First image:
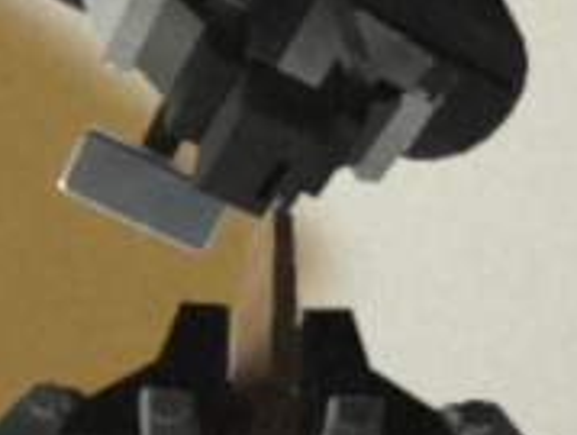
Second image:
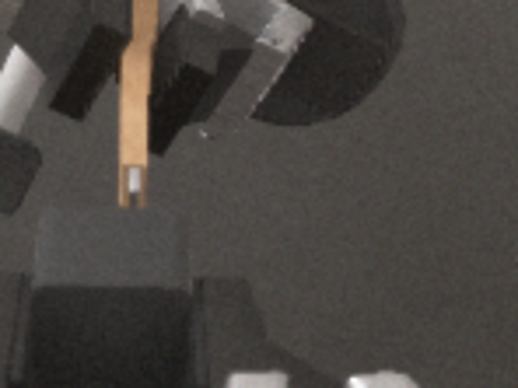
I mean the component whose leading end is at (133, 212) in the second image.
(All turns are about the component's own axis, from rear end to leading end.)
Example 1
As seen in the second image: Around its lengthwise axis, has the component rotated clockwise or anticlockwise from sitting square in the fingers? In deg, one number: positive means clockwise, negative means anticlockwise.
-26.0
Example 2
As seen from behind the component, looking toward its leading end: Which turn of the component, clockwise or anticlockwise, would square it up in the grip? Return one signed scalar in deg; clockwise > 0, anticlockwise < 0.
-26.0
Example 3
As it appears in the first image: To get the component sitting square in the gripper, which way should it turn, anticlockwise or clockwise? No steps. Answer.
Anticlockwise
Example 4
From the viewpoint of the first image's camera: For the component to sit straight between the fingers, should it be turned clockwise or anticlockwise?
Anticlockwise
